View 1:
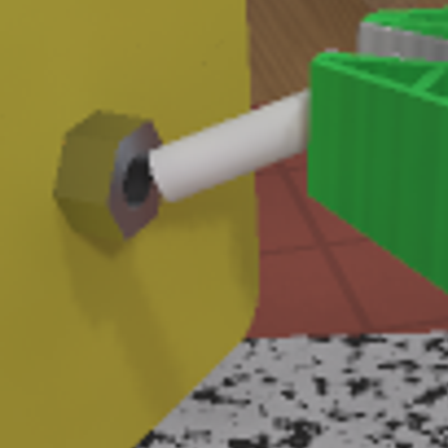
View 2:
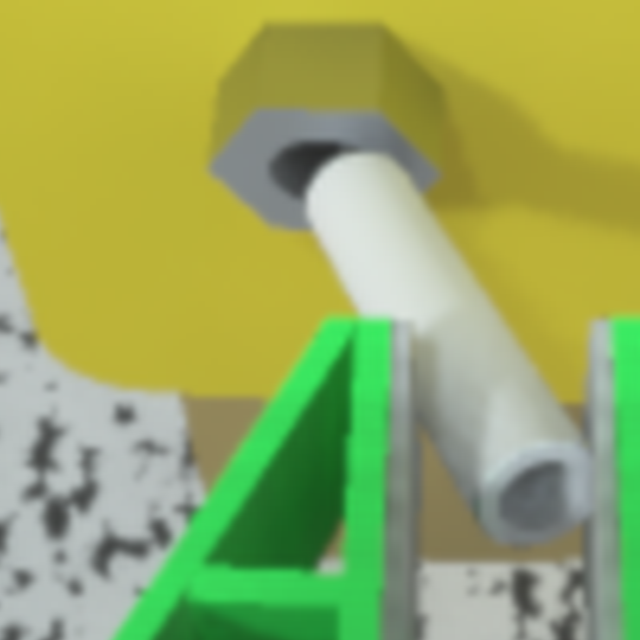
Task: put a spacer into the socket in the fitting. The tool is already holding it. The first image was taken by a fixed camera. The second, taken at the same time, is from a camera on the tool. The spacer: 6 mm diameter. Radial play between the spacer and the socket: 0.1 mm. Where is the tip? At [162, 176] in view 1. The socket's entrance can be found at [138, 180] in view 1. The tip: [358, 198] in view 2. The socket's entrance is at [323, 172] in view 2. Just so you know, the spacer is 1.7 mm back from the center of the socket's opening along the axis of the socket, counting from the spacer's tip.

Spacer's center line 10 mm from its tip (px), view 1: [246, 143]
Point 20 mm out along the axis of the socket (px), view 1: [307, 208]
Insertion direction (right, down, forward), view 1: [-0.95, -0.15, 0.27]
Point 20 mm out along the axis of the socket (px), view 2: [300, 477]
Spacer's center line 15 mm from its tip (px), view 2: [441, 336]
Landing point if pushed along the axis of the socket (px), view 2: [360, 175]
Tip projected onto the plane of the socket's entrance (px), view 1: [148, 174]
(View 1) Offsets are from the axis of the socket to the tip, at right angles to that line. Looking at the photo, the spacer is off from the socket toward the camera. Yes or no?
No
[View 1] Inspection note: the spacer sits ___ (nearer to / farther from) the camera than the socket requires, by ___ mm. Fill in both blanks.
Farther from, 1.9 mm
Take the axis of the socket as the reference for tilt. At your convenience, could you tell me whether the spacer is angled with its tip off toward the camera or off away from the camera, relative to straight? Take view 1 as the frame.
Toward
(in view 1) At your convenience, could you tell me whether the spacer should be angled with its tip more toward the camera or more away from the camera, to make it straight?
Away
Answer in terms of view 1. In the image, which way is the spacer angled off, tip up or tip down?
Tip down
